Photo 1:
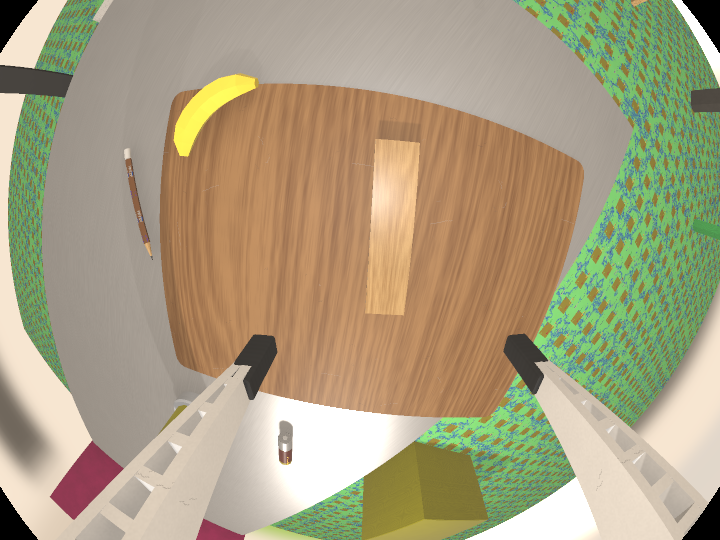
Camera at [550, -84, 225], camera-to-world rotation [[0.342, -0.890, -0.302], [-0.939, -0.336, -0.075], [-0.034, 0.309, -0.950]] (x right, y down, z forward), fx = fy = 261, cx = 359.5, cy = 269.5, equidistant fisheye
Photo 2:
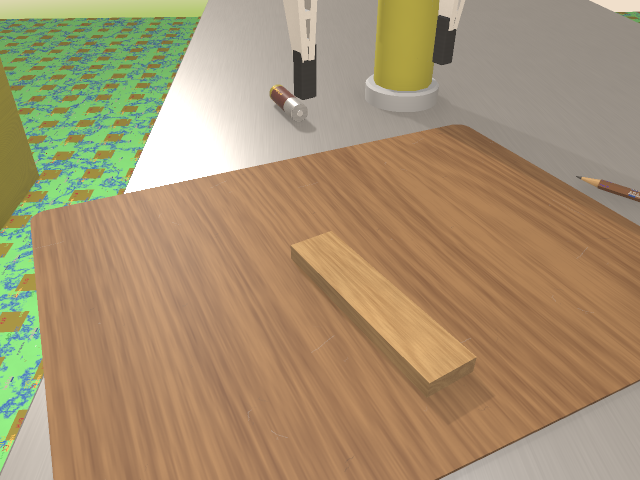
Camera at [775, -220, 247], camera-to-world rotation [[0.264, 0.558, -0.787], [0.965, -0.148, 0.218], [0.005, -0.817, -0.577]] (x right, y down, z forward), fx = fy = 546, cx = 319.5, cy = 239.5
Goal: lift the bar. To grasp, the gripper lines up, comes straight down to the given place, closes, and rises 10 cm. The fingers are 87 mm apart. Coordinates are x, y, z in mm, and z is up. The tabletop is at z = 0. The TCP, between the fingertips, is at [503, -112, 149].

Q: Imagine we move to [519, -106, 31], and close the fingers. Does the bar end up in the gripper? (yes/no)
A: no
